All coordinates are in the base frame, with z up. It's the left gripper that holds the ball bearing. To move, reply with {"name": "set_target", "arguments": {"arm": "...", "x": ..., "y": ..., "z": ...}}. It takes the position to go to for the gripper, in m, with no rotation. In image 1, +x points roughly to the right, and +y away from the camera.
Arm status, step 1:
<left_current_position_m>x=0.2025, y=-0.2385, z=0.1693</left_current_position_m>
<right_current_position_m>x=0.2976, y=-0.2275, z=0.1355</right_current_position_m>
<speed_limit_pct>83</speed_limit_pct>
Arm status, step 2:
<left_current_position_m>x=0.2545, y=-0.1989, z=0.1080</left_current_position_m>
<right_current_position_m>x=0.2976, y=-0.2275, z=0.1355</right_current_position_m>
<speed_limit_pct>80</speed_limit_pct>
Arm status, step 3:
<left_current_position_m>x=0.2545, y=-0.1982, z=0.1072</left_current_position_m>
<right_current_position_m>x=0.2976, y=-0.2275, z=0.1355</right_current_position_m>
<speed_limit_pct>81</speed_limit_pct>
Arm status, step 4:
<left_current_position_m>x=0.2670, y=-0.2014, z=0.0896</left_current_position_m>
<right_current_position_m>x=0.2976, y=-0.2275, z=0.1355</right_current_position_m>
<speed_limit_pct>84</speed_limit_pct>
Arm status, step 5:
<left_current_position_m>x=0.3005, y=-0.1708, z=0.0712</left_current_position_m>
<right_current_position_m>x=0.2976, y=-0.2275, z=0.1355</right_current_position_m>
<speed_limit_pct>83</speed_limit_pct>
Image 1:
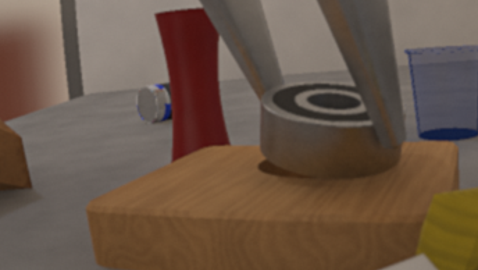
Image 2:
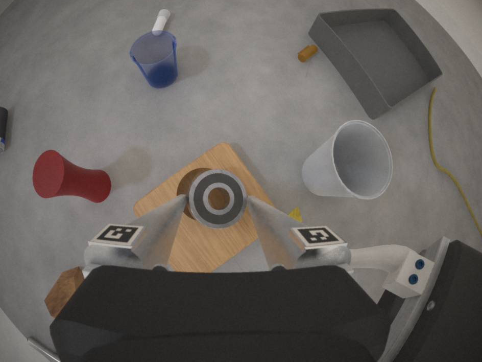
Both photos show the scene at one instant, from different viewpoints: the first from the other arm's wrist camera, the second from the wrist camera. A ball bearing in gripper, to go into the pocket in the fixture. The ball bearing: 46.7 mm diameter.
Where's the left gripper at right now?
x=0.3005, y=-0.1708, z=0.0712
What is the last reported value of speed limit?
83%
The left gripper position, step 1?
x=0.2025, y=-0.2385, z=0.1693
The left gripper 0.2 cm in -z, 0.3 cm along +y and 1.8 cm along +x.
{"name": "set_target", "arguments": {"arm": "left", "x": 0.3185, "y": -0.1678, "z": 0.0692}}
